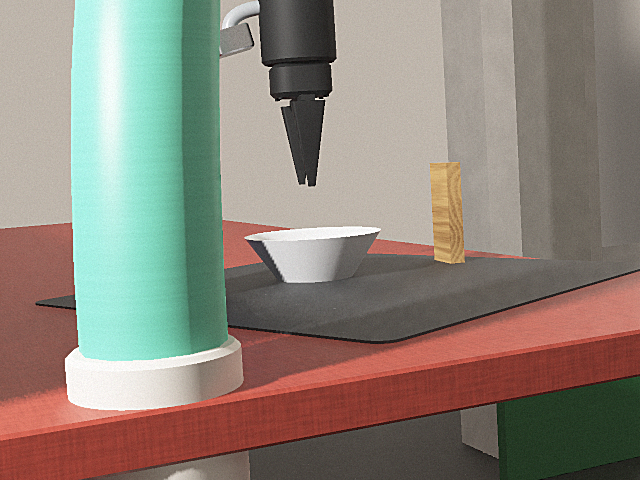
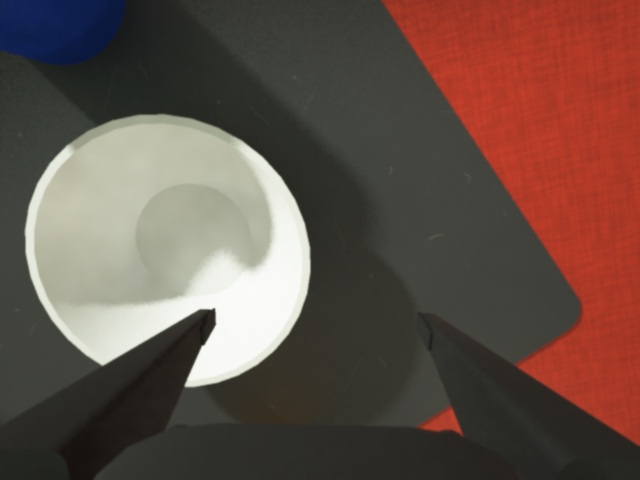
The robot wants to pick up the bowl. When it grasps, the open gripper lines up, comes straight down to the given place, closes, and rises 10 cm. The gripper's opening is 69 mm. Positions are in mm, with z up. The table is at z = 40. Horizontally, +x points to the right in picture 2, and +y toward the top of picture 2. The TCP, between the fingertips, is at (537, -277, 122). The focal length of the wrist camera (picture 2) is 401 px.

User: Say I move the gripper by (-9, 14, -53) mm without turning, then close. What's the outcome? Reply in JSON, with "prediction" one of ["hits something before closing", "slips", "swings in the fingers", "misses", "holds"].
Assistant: {"prediction": "swings in the fingers"}

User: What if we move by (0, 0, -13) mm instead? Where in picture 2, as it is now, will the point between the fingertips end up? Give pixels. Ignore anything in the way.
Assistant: (317, 302)

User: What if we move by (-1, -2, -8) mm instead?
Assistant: (313, 313)

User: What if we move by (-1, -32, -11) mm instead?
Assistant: (314, 382)

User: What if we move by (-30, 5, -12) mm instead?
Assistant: (235, 291)

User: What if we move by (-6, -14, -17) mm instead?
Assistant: (301, 331)

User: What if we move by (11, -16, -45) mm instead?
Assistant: (341, 307)

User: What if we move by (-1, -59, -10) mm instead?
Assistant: (314, 442)
